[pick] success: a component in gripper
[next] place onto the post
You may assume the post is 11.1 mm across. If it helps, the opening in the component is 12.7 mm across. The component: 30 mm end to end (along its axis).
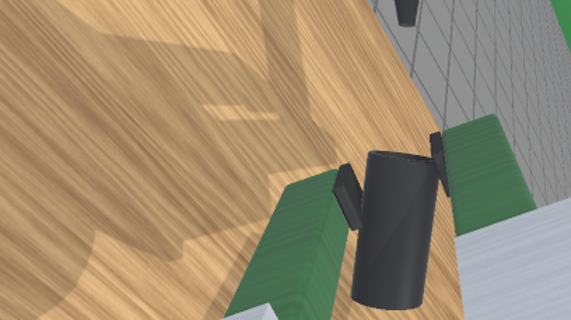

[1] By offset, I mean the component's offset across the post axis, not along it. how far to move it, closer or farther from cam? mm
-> farther, 3 mm

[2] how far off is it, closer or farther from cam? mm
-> closer, 3 mm

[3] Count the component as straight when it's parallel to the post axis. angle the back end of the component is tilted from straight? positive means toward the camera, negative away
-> -5.3°

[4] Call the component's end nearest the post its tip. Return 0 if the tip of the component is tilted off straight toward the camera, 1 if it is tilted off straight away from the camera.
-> 0

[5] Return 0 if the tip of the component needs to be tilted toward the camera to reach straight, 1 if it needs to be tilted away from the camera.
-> 1

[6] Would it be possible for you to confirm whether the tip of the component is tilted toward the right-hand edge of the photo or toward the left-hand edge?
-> It is tilted toward the right-hand edge.
